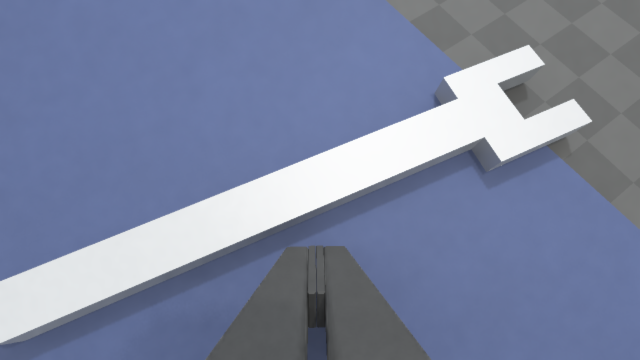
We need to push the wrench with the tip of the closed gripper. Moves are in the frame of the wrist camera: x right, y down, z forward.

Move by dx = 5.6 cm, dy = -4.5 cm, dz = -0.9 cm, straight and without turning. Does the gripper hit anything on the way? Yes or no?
No
